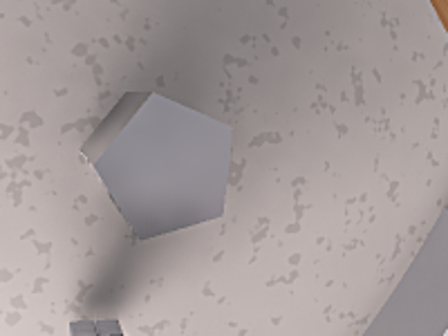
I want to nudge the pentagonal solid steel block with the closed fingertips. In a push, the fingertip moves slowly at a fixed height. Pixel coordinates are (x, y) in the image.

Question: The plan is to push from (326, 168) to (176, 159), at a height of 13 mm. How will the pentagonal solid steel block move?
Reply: It slides along with almost no turn.
